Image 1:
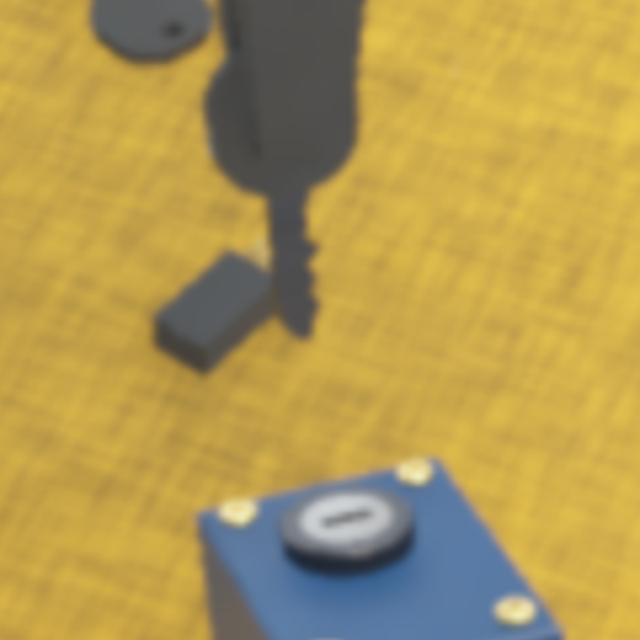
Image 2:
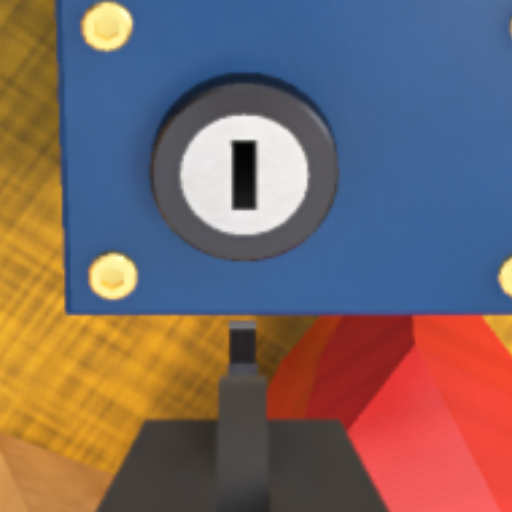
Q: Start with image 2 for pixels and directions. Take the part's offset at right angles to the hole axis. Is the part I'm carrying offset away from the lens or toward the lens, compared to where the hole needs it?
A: It's offset away from the lens.

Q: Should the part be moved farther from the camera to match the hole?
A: No

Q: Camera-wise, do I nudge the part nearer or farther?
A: nearer
